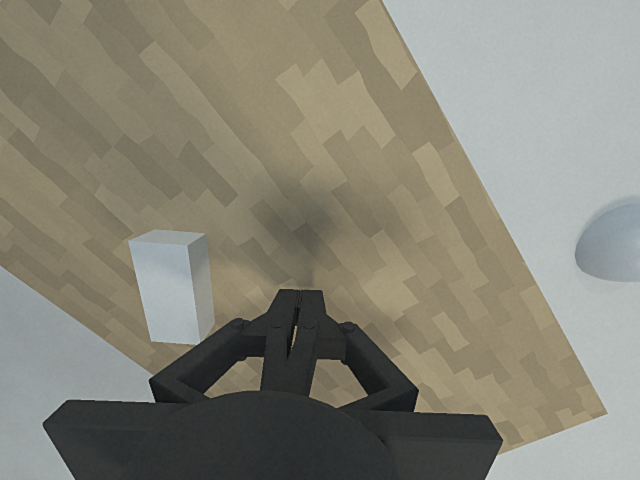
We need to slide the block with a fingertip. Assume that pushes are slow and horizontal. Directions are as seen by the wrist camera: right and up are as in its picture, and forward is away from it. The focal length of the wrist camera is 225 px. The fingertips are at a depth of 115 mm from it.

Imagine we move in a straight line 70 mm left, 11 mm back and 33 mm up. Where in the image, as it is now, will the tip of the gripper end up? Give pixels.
[148, 233]

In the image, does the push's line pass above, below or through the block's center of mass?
Above it

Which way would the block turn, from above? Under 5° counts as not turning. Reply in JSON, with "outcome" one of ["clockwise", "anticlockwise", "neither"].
{"outcome": "anticlockwise"}

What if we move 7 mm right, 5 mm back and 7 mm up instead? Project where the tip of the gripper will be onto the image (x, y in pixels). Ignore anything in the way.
[315, 286]
